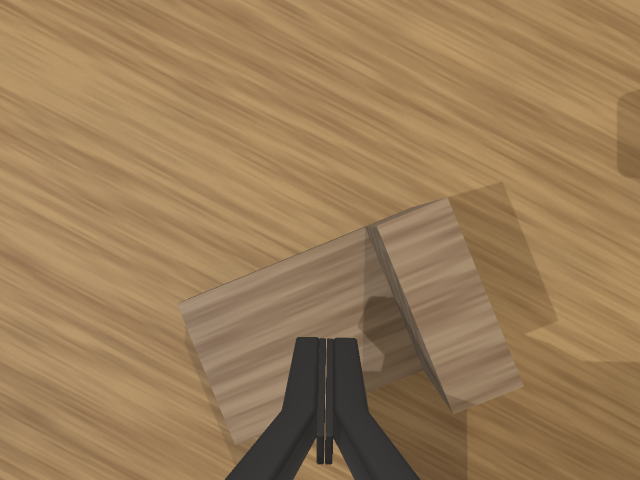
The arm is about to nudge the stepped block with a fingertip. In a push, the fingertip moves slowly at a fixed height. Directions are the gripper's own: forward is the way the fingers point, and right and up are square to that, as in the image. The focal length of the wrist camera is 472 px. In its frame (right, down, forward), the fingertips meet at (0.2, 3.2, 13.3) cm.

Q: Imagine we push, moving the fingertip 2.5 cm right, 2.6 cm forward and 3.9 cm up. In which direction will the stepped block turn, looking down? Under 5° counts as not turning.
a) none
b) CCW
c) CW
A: c

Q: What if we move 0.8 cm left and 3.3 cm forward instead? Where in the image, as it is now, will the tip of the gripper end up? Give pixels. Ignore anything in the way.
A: (305, 277)
